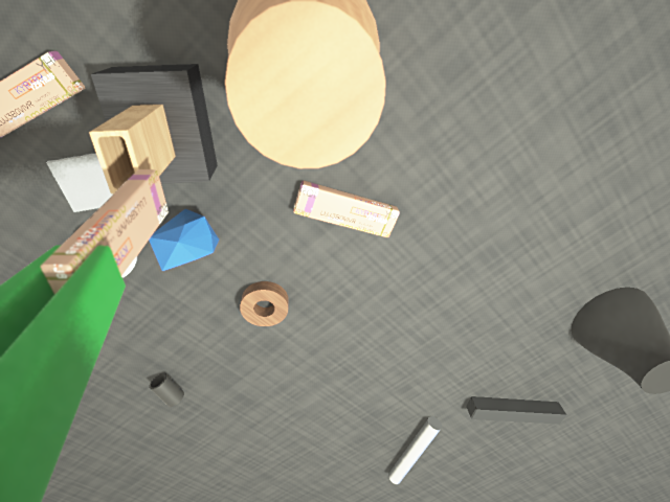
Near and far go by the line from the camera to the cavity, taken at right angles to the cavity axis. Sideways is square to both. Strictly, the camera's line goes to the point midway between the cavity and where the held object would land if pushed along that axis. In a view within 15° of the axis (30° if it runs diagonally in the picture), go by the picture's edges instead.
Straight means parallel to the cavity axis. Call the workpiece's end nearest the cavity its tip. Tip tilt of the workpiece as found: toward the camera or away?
As found, the tip is tilted 6° toward the camera.
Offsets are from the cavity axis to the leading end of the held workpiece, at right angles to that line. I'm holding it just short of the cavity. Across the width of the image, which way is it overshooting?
To the right.
